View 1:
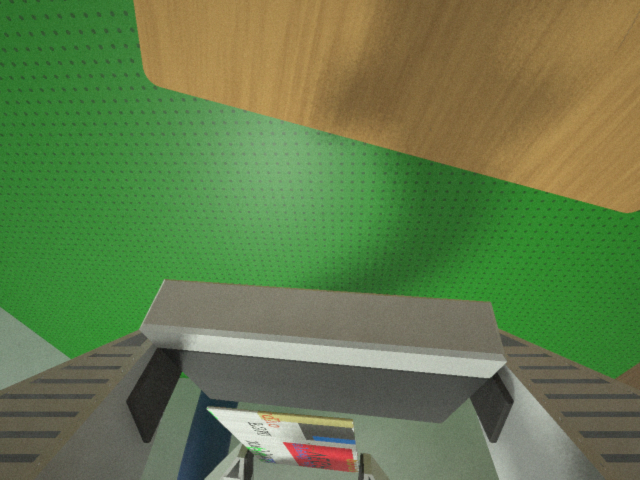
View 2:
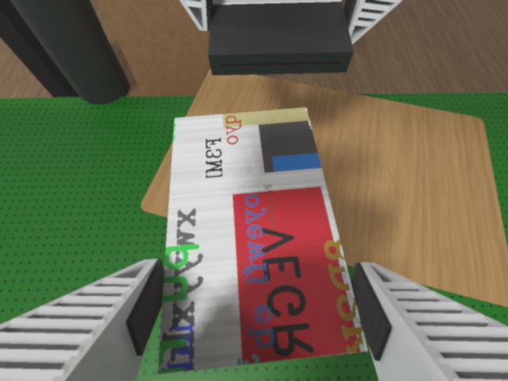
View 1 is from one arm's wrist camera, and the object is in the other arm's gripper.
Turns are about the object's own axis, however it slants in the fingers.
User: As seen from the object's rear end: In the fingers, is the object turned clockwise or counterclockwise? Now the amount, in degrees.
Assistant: 0.3 degrees counterclockwise
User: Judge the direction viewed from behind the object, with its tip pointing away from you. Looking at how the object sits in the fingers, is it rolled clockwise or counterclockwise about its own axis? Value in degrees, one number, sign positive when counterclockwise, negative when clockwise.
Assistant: +0.3
